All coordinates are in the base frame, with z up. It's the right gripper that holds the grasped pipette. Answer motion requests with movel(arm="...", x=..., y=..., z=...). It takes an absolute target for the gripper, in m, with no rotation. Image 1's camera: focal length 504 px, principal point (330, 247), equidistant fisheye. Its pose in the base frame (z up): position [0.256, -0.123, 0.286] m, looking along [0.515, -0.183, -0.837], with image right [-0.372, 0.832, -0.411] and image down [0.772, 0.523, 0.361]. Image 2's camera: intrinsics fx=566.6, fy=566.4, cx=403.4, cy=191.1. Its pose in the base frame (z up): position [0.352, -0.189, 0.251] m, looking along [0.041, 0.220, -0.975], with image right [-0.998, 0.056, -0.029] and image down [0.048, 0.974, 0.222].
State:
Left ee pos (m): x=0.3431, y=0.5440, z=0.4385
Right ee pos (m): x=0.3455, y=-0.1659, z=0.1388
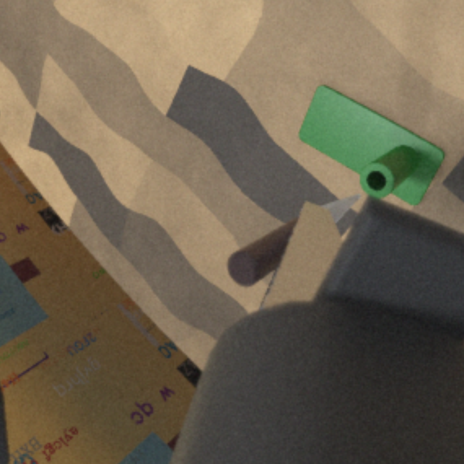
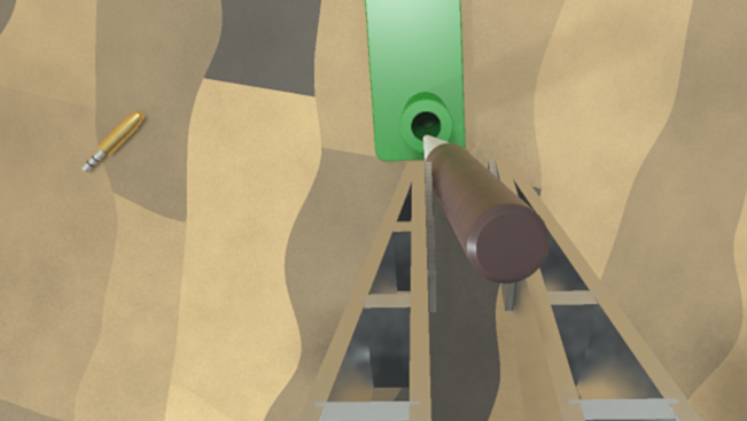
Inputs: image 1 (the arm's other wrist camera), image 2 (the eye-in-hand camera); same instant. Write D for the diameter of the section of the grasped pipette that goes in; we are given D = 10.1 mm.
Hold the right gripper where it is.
movel(arm="right", x=0.3455, y=-0.1659, z=0.1388)
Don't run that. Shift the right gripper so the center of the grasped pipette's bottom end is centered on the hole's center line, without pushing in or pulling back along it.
movel(arm="right", x=0.3455, y=-0.1667, z=0.1388)
